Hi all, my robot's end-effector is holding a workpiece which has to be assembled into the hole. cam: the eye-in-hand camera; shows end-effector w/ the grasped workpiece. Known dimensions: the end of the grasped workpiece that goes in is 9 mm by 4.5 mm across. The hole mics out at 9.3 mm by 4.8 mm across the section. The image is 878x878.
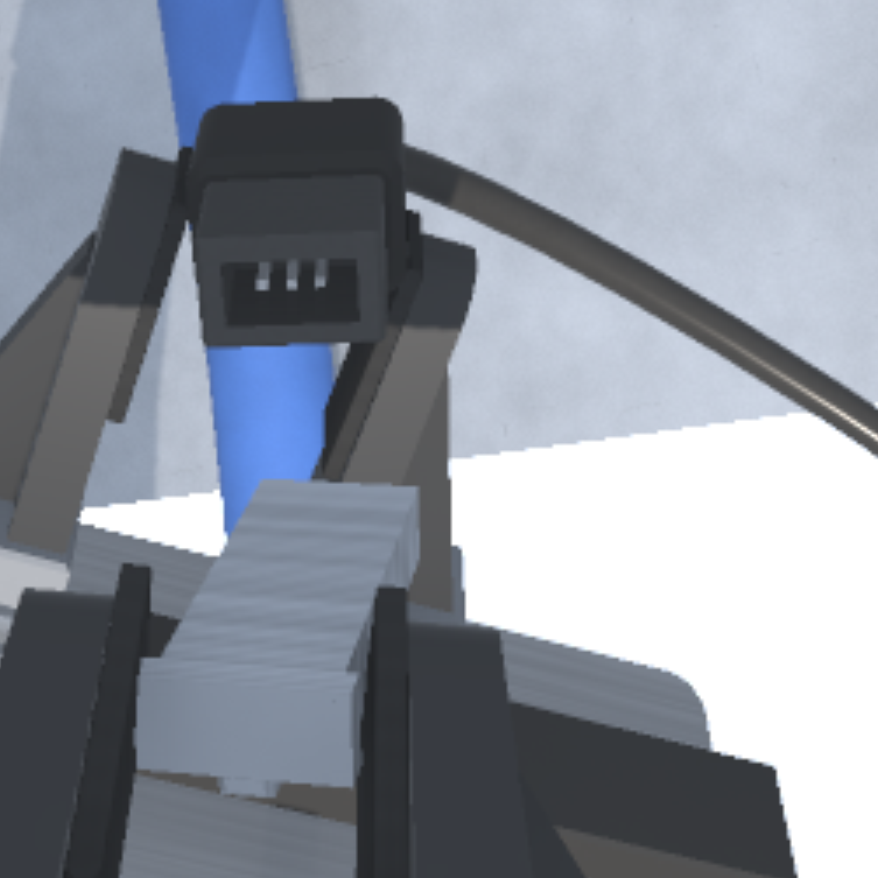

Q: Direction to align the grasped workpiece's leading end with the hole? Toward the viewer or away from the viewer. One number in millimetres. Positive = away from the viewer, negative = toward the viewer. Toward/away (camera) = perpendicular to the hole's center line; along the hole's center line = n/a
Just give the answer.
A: -1.4

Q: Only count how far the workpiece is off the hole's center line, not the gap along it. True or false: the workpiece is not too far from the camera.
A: False

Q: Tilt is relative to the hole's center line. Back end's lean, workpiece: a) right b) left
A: b

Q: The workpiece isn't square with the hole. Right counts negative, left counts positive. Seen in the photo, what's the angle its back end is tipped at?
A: 10°

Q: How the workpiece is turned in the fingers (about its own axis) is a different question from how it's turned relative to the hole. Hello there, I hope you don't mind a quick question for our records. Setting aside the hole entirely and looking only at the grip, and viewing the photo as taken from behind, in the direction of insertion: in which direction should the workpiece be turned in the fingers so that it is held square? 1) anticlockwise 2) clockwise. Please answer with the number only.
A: 2

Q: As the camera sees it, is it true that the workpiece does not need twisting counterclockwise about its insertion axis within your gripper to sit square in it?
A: Yes

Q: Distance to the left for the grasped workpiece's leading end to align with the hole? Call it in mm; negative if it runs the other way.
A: 4.2

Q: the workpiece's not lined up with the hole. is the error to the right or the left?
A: to the right

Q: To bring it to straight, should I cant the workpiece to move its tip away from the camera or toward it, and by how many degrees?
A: Tip toward the camera, 5°

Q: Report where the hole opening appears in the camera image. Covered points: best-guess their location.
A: x=290, y=293

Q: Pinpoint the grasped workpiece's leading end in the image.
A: x=341, y=516

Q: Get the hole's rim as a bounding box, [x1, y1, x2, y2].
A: [220, 258, 360, 327]

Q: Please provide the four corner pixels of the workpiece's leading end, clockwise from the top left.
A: x=263, y=476, x=419, y=484, x=420, y=556, x=267, y=547

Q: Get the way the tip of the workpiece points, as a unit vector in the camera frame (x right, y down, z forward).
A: [0.22, -0.41, 0.88]

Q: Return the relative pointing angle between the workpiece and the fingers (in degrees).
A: 14°

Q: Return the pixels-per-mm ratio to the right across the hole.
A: 14.6

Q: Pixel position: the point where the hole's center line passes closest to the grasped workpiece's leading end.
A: x=269, y=489

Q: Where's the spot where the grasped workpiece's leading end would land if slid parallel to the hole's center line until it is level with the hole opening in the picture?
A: x=350, y=316

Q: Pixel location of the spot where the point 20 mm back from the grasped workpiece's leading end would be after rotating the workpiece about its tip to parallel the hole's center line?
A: x=332, y=727
